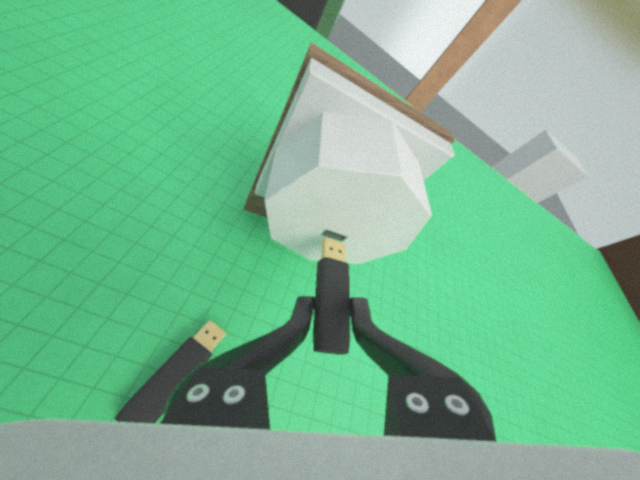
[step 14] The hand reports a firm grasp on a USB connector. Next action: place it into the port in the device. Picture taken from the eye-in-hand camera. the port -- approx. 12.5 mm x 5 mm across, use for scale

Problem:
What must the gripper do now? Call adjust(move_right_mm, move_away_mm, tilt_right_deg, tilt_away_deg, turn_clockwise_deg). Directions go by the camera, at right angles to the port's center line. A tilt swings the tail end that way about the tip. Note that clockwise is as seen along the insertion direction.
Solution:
adjust(0.2, 0.1, 0, 0, 0)
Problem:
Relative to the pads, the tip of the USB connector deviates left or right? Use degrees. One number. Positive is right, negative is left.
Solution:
0
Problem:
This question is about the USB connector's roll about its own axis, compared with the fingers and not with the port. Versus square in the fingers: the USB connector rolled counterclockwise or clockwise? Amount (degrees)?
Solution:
clockwise, 31°
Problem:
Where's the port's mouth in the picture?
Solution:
[334, 235]
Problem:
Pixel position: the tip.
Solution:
[333, 242]
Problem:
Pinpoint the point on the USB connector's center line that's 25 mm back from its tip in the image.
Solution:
[332, 288]
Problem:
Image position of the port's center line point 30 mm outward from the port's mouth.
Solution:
[333, 290]
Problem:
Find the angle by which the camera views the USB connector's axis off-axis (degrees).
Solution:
58°
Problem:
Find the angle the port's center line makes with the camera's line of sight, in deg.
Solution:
57°
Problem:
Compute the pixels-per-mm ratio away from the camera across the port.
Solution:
1.0
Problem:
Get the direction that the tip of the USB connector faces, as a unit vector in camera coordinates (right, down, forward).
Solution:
[0.04, -0.84, 0.55]
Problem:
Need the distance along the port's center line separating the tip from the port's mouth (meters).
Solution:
0.004 m
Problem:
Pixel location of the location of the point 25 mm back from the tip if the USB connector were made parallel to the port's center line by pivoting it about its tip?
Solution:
[332, 288]
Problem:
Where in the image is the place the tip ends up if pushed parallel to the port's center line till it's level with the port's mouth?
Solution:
[333, 235]
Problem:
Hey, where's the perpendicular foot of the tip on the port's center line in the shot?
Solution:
[334, 242]
